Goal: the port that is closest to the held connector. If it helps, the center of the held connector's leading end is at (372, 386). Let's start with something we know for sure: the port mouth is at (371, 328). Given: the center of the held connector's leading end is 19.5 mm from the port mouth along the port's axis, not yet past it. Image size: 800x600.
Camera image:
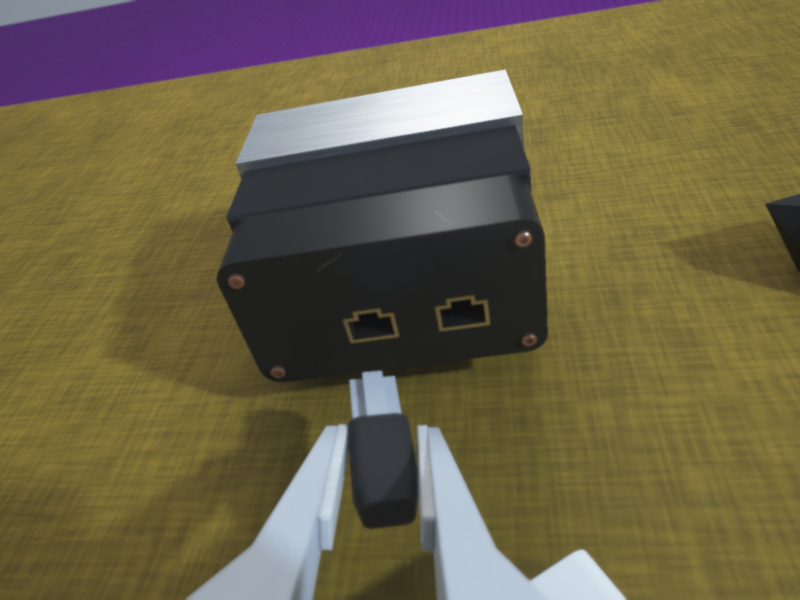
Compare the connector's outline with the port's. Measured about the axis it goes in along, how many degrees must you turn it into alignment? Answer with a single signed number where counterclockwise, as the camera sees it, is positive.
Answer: +11 degrees
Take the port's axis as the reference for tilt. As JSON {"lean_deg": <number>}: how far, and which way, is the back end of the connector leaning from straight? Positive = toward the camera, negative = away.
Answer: {"lean_deg": 4}
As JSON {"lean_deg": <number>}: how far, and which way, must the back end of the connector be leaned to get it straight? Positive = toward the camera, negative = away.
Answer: {"lean_deg": -4}
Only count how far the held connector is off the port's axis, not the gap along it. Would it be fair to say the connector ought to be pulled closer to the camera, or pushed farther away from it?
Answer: pulled
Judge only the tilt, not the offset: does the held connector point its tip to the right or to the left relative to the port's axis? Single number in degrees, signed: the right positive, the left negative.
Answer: -7
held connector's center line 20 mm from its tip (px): (380, 446)
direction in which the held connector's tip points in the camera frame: [-0.13, -0.59, 0.80]
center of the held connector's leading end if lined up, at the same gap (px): (368, 380)
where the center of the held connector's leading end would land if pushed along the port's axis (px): (374, 334)
